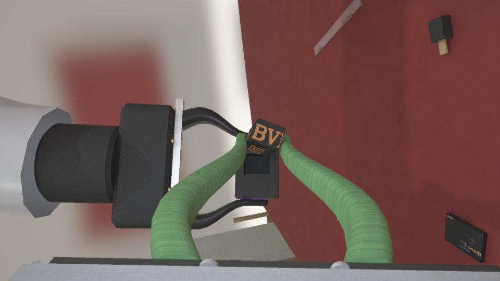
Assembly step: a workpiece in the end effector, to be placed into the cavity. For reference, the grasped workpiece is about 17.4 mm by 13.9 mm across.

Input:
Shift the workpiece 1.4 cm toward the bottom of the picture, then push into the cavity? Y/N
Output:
No. Tilt the workpiece's tail end 8° left, pivoting on its tip. Turn it 19° counterclockwise, as seen from its tail end. Then make that move, and push it straight in.
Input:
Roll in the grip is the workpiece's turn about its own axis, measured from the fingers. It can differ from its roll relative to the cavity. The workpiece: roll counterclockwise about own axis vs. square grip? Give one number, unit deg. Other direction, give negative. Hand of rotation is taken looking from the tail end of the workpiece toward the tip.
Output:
-19
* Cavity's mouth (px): (257, 163)
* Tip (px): (257, 143)
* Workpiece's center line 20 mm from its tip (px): (262, 139)
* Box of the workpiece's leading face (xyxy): [242, 130, 272, 156]
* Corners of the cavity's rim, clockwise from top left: (244, 153), (269, 153), (269, 174), (244, 174)
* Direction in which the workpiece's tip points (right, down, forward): [-0.13, 0.14, 0.98]
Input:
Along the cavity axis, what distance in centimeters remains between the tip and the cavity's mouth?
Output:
Can't tell exactly from nearly end-on: roughly 0 to 1 cm. A look from the side would settle it.
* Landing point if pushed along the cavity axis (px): (257, 144)
